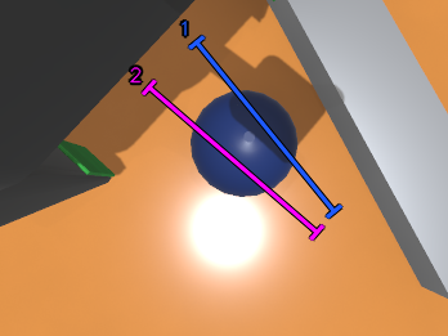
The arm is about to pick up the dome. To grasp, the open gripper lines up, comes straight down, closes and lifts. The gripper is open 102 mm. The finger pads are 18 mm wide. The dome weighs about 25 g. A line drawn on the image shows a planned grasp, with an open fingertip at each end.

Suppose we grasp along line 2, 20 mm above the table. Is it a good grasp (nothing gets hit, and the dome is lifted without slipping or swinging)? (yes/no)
no
